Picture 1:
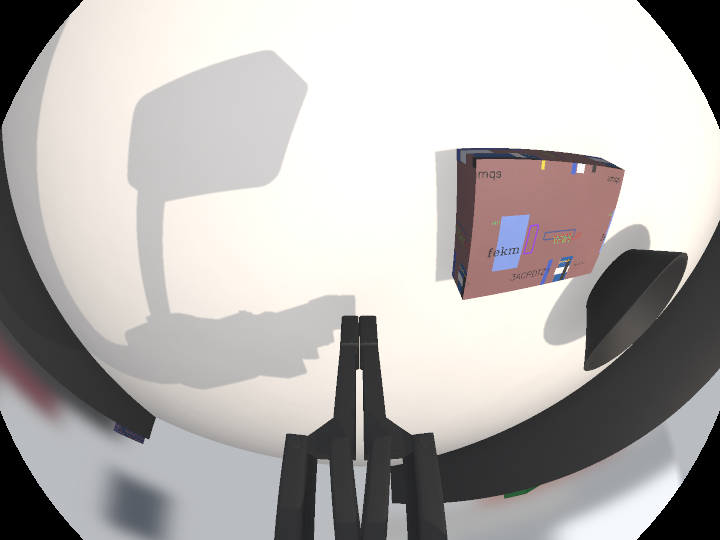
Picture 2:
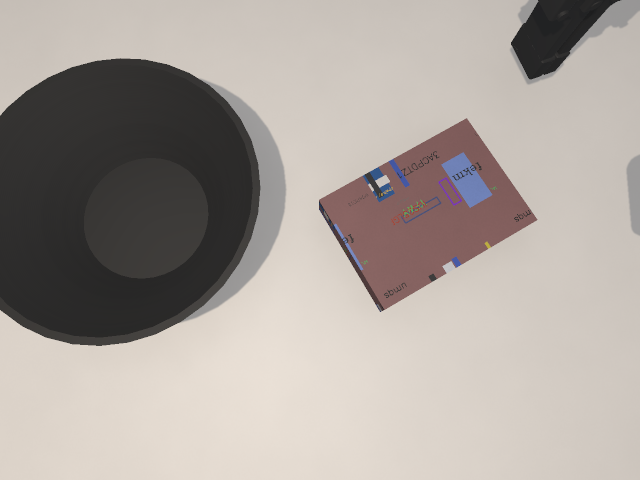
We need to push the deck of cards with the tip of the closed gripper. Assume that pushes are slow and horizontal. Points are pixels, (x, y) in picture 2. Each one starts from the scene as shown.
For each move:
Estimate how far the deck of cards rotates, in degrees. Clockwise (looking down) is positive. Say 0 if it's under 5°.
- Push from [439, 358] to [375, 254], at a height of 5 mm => 33
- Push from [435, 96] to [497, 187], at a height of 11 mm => 42
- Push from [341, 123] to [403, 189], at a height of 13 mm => 0
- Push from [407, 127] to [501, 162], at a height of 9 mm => 35
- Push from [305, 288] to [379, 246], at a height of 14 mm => 0
